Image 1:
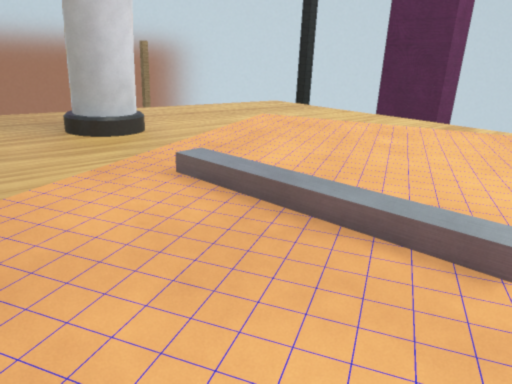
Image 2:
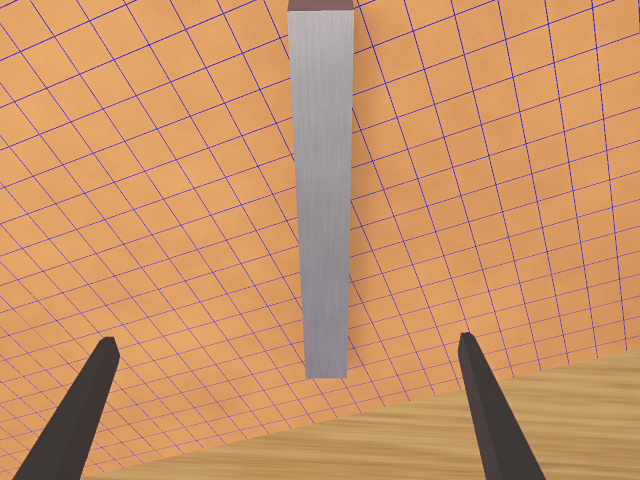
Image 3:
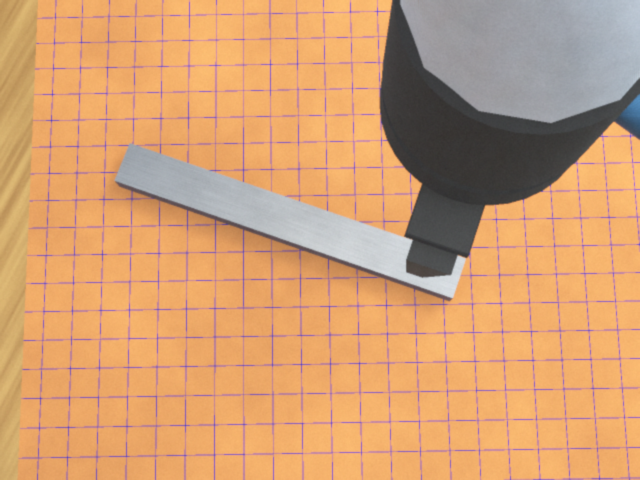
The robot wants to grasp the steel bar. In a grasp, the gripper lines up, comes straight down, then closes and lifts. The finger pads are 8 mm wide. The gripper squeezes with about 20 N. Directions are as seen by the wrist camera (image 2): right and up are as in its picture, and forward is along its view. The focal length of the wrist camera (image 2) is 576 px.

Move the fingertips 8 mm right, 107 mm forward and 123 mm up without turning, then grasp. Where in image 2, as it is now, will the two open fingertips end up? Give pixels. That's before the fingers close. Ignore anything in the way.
[225, 6] and [415, 2]

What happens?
It swings in the fingers, since they grip too far from its center of mass.

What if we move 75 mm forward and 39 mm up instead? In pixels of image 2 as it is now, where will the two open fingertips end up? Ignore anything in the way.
[189, 202] and [409, 198]

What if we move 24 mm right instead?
[219, 345] and [562, 341]

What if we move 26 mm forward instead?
[149, 328] and [436, 325]

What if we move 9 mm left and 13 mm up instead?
[77, 289] and [418, 285]

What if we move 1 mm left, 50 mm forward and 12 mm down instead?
[168, 355] and [418, 353]

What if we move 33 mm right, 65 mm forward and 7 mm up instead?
[277, 291] and [509, 288]
